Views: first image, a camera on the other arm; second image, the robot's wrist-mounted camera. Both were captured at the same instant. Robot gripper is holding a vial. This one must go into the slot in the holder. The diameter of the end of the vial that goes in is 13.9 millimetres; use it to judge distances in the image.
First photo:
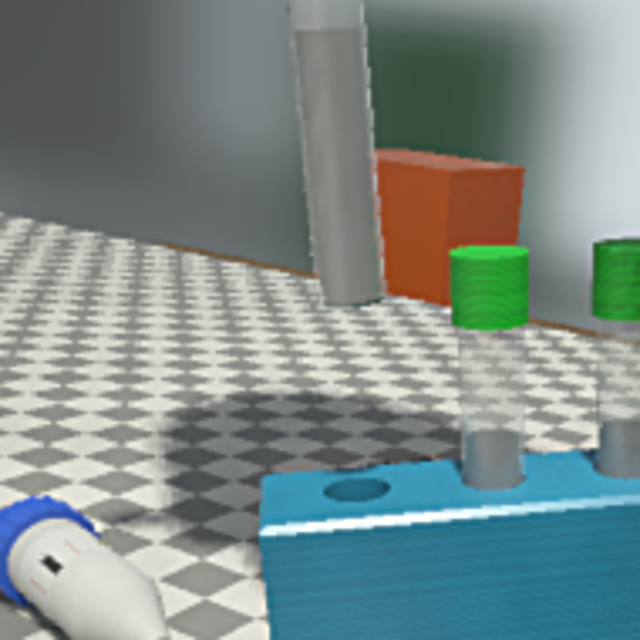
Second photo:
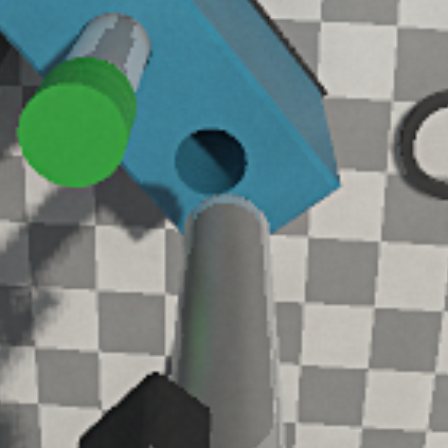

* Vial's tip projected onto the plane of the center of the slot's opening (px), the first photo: (365, 499)
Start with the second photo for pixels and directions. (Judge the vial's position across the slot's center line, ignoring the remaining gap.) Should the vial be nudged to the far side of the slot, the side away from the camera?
Yes
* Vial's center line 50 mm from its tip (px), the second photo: (225, 416)
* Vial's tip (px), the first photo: (352, 301)
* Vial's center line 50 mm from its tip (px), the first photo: (327, 31)
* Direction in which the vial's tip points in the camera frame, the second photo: [0.00, -0.53, 0.85]
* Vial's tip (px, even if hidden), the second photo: (226, 230)
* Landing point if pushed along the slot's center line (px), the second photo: (230, 139)
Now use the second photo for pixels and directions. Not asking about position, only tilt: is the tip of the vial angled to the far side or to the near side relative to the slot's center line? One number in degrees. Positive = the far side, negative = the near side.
-1
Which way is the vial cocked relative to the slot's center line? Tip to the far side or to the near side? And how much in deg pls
Near side, 1°
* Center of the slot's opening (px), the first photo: (357, 489)
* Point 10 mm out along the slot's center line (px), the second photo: (209, 180)
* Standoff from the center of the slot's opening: 43 mm
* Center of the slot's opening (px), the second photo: (210, 162)
